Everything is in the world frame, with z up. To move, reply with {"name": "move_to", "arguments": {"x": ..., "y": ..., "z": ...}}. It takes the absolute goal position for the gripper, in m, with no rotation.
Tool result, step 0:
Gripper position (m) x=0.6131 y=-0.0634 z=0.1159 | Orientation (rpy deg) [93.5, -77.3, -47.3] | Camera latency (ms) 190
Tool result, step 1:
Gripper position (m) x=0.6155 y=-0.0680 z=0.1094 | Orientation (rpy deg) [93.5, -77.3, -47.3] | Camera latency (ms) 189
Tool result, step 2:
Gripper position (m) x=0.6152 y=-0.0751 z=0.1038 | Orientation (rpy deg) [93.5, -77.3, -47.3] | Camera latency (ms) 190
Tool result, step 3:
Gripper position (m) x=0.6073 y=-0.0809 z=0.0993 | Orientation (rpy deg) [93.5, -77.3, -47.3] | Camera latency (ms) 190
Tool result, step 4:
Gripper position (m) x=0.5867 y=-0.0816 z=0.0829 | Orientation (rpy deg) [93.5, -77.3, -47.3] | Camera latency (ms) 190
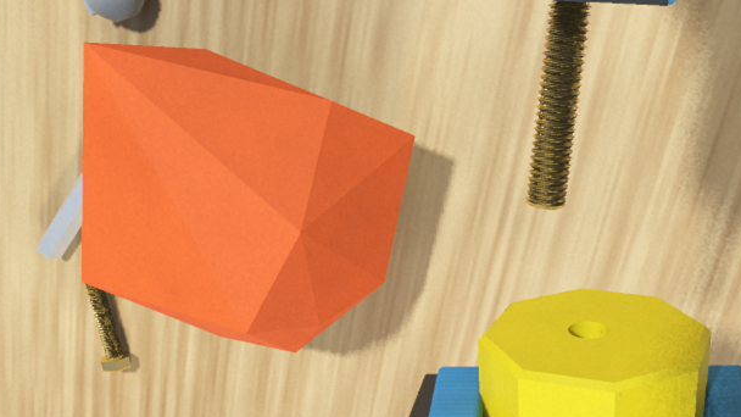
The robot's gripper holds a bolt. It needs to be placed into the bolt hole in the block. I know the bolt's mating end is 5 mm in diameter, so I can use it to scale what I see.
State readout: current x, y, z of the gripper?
x=0.5867 y=-0.0816 z=0.0829
